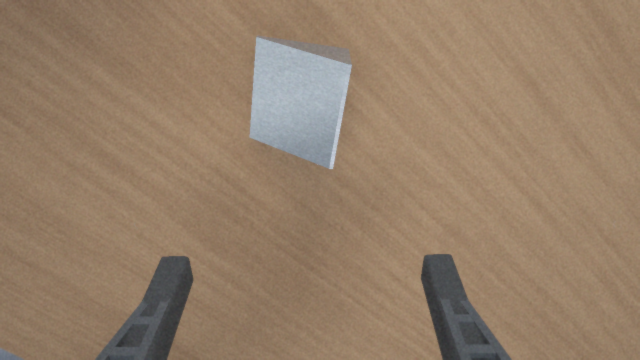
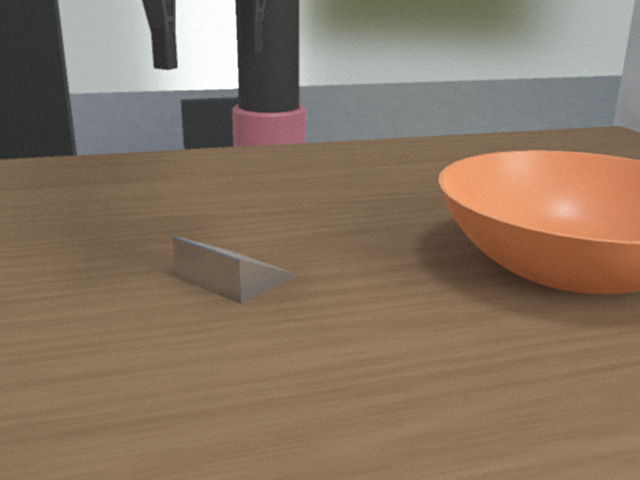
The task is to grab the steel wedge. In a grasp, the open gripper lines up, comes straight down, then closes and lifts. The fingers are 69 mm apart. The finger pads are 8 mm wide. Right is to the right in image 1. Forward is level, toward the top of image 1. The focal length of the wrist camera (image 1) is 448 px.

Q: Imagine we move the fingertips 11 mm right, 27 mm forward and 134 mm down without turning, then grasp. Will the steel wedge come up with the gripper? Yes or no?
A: No

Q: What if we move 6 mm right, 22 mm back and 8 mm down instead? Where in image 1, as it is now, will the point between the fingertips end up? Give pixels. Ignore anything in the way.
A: (325, 298)

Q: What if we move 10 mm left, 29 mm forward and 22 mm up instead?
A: (256, 239)
